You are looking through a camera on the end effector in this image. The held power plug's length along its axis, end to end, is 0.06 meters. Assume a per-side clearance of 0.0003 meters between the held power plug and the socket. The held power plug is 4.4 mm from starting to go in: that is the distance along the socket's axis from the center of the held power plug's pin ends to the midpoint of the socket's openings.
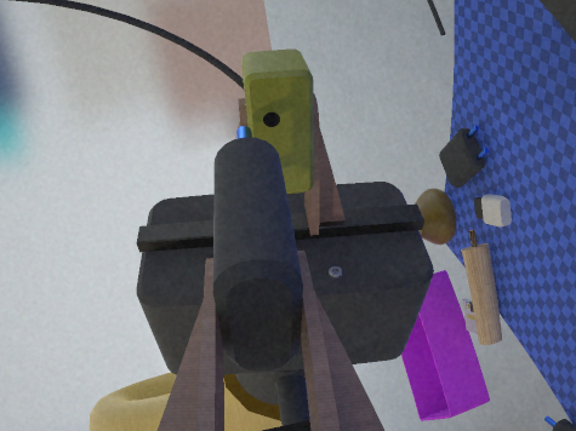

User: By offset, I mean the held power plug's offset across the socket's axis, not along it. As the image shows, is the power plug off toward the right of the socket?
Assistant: No
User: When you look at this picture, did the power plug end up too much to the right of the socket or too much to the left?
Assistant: left
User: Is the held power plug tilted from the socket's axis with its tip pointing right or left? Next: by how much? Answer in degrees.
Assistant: 0°
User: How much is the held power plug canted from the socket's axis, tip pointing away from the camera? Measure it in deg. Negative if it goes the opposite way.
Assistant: -1
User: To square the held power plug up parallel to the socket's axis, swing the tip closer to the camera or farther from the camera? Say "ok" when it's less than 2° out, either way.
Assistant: ok
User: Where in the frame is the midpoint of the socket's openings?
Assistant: x=273, y=147
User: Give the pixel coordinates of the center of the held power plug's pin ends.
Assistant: x=246, y=159
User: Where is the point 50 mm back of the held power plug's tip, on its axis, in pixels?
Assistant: x=258, y=293
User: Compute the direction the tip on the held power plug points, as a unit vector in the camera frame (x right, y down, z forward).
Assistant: [0.02, -0.70, 0.72]
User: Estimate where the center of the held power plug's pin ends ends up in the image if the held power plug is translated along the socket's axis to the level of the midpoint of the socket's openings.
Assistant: x=246, y=151
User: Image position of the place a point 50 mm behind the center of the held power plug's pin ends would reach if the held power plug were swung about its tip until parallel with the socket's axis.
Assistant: x=256, y=289
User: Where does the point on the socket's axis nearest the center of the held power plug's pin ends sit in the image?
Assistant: x=274, y=155
